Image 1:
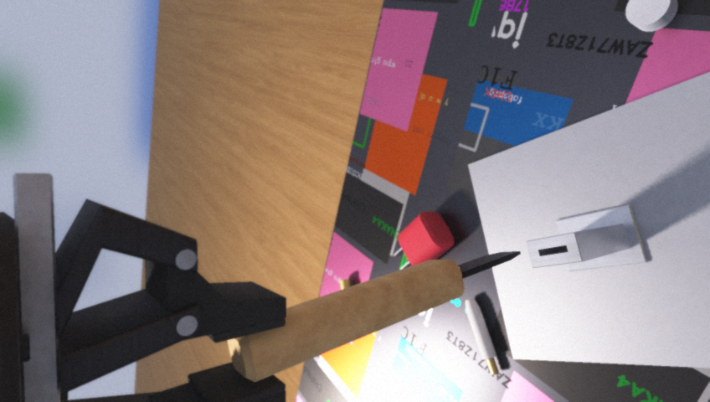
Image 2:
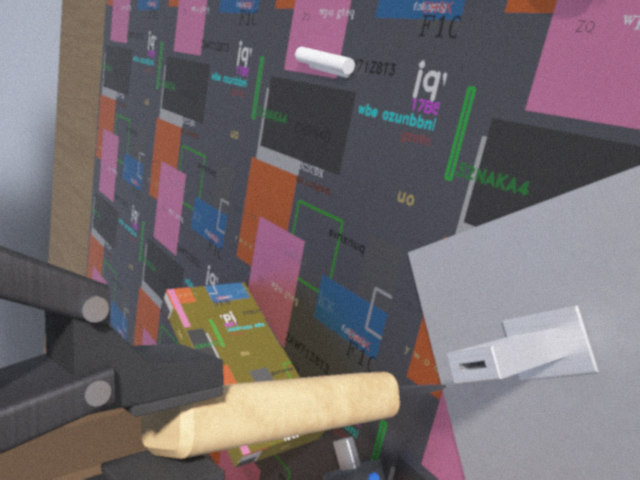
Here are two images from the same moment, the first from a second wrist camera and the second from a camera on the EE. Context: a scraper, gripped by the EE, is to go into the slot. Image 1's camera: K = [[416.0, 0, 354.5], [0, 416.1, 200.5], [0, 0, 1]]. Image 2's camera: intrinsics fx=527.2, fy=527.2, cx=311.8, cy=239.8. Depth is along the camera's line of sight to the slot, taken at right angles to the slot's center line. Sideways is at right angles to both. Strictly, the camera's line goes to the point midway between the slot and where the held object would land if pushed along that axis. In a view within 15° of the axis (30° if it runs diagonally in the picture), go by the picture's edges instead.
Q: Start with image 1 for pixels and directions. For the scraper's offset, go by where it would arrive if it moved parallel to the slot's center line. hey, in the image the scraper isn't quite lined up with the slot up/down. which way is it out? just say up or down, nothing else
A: up

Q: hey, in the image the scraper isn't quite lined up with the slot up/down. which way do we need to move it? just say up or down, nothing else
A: down

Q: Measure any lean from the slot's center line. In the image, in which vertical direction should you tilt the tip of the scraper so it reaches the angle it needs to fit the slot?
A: Down

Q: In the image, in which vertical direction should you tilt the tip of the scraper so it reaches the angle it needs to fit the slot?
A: Down

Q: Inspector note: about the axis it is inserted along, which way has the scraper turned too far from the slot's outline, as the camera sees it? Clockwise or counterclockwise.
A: clockwise

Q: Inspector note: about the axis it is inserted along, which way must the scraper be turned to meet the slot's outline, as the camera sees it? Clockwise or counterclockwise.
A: counterclockwise

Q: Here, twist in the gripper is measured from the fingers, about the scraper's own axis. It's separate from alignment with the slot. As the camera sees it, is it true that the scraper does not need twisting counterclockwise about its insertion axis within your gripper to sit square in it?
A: Yes

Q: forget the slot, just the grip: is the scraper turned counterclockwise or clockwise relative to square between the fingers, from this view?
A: counterclockwise

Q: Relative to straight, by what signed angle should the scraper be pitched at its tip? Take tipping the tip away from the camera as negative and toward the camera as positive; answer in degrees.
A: -10°

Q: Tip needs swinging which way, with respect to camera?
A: Away from the camera.

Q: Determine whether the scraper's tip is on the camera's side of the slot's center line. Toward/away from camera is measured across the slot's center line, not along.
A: no

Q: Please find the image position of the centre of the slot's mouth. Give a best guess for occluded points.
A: (552,250)

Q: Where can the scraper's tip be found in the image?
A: (510,252)

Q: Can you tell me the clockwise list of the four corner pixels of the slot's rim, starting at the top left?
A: (538,249), (566,245), (568,252), (539,256)

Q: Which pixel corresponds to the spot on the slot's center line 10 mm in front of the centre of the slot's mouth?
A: (541,253)

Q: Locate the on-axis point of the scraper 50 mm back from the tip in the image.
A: (419,286)

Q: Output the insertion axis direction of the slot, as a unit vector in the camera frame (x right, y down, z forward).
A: [0.78, -0.03, 0.63]

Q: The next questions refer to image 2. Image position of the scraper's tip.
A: (434,386)

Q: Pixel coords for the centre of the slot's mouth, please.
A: (472,365)

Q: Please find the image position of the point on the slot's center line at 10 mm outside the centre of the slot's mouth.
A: (457,370)

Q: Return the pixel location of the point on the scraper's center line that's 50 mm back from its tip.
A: (351,397)

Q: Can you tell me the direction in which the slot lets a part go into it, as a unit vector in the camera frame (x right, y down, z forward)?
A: [0.78, -0.03, 0.63]

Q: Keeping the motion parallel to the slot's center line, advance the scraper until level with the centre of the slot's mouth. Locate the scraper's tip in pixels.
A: (479,371)

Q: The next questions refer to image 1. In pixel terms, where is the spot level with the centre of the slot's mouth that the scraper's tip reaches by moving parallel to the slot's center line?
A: (545,245)
